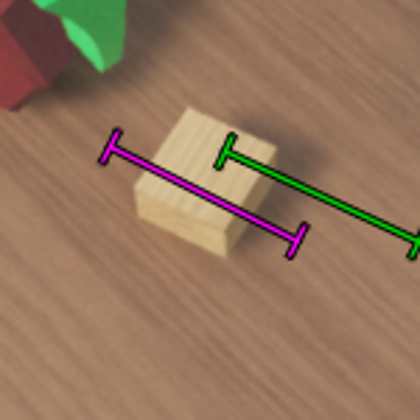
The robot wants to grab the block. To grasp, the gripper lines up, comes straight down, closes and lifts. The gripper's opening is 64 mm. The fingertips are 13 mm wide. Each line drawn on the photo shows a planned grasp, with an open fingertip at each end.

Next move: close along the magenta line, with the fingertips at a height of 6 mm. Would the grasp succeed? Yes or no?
Yes
